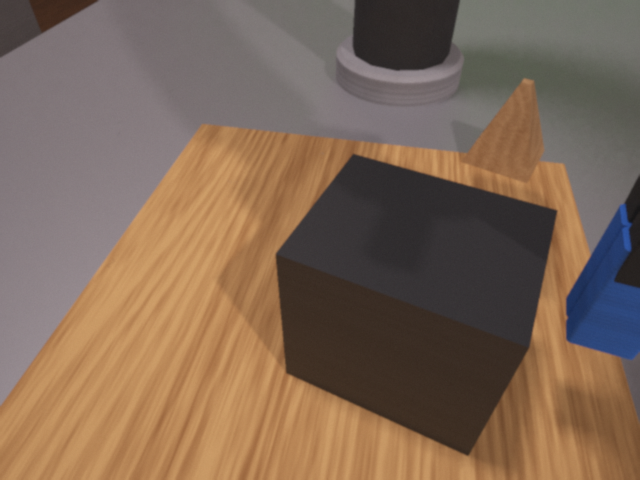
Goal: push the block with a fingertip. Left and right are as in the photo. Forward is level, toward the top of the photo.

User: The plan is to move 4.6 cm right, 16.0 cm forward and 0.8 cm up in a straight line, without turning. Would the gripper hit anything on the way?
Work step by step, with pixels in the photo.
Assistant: Path of the gripper's tip: (597, 327) to (563, 63)
Height above the table: 4.3 cm to 5.1 cm
Nothing is in the way.
Answer: No.
